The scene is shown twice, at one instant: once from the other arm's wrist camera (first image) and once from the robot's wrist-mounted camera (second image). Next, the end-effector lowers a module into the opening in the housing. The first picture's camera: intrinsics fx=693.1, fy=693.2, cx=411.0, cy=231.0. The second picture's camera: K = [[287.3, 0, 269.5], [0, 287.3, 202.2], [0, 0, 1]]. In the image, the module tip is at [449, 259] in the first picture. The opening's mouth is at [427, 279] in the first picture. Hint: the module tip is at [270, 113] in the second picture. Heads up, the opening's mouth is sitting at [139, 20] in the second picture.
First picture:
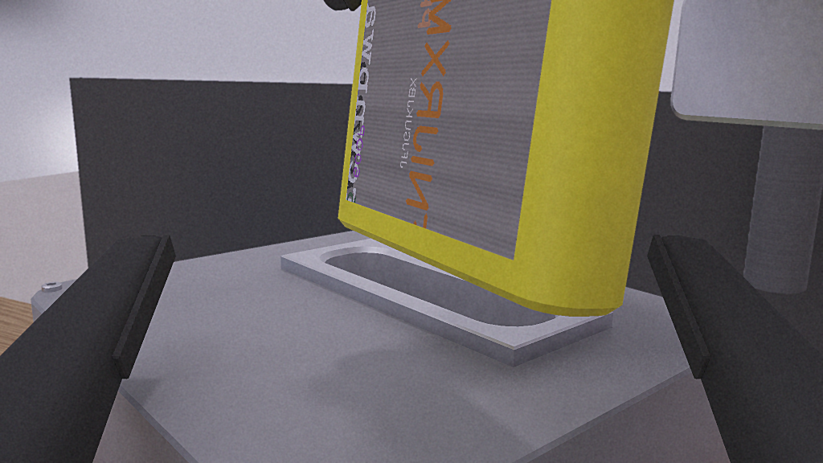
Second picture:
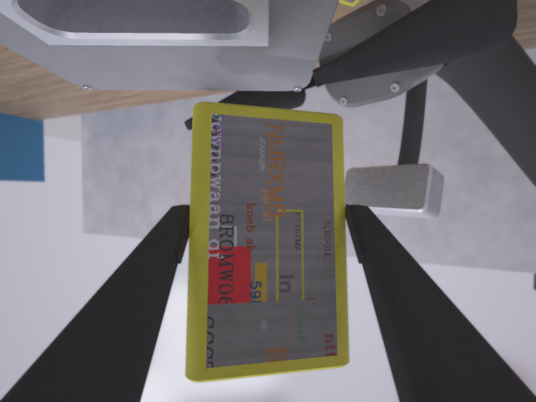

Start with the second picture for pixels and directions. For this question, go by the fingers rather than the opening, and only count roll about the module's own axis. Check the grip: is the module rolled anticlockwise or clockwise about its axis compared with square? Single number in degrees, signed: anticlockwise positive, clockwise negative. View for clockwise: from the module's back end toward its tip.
-12

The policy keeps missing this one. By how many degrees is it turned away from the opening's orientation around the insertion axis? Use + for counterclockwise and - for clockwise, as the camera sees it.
-12°

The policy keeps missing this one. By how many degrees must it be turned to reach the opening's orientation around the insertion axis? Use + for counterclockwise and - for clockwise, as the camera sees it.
12°

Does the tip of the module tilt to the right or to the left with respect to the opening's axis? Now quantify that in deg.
Right, 1°

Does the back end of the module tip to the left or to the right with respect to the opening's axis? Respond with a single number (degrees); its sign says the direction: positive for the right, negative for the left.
-1

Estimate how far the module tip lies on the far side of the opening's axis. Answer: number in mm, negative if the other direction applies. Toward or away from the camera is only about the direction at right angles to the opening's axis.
+23.4

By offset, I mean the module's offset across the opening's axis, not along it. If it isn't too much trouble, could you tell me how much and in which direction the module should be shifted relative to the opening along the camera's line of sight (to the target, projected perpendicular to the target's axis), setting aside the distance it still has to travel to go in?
23.4 mm toward the camera

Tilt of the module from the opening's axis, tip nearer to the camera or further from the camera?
Further
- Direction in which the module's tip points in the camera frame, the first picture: [-0.12, 0.98, 0.14]
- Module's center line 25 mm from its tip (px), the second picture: [270, 174]
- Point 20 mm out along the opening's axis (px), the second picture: [140, 89]
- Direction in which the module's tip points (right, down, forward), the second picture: [0.00, -0.99, 0.11]
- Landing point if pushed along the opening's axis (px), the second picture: [270, 67]
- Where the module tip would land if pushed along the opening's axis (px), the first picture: [446, 375]

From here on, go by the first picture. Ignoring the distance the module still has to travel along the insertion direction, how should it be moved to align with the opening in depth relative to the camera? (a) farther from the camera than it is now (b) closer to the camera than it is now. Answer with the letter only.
a

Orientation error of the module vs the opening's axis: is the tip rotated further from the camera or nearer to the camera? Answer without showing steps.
Nearer

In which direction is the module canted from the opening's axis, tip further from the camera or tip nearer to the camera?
Nearer
